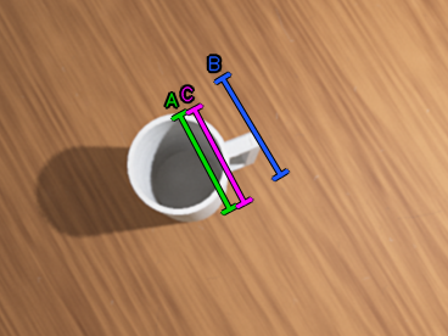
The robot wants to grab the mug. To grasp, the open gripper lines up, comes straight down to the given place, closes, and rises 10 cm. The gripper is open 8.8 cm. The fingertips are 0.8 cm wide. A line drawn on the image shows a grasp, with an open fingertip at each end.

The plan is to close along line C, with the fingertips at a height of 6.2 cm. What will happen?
It's held firmly, and lifts cleanly.
